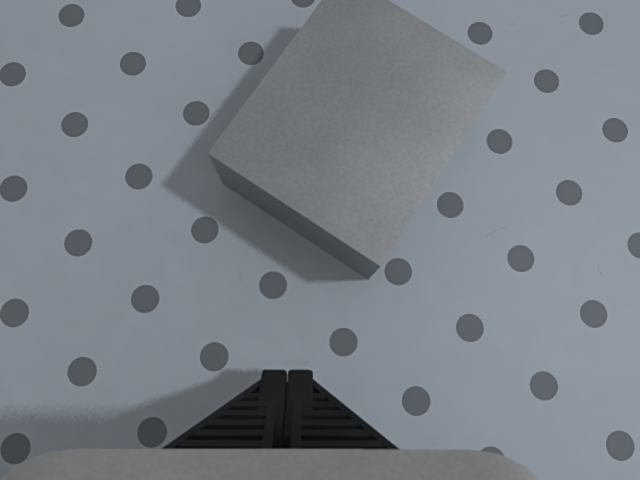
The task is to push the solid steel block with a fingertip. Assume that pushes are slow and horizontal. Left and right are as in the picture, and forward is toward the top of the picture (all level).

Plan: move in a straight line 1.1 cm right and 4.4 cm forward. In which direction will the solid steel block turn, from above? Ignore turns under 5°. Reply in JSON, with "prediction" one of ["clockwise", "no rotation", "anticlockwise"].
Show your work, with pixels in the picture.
The push goes from [287, 382] to [333, 201].
In the picture, it goes mostly up.
The center of mass is at [355, 131]. Projected to the push's height, it's at [356, 127].
The push's line passes through the center of mass.
Pushing up, through the center of mass, slides it with almost no turn.
Answer: {"prediction": "no rotation"}
